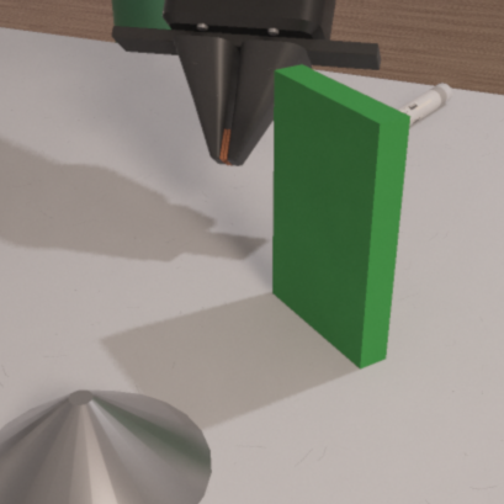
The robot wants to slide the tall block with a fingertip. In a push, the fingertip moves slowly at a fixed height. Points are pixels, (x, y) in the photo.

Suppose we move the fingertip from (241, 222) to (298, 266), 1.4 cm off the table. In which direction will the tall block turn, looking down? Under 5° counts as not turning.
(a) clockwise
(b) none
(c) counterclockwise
b
